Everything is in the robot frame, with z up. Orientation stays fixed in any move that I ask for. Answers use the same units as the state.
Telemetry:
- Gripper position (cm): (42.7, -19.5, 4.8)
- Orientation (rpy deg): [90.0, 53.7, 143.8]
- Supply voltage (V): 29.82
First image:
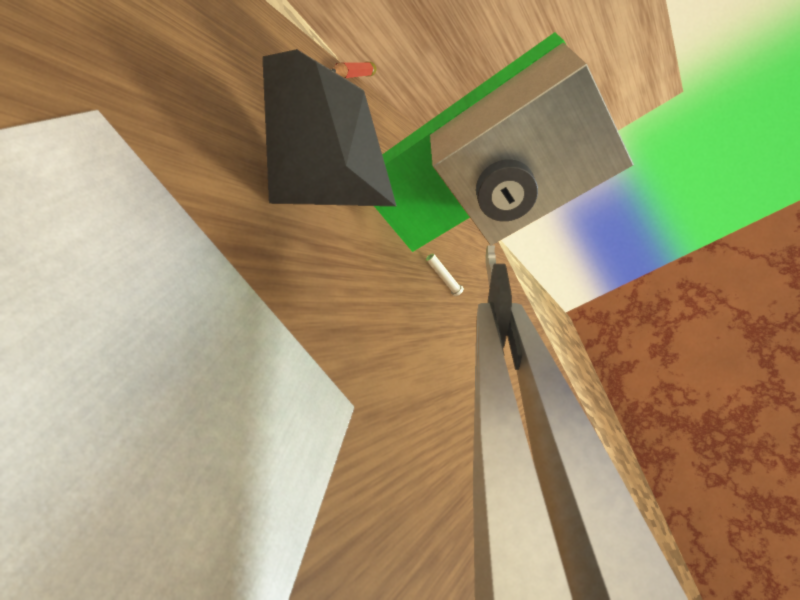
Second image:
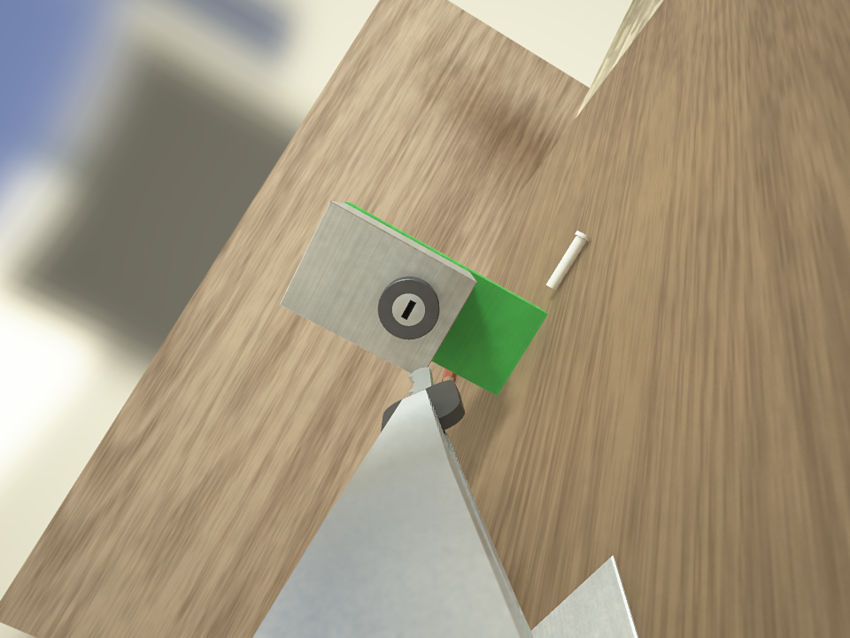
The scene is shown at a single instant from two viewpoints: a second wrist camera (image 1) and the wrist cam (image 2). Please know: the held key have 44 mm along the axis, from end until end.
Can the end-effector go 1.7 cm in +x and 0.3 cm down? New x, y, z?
(44.4, -19.5, 4.5)
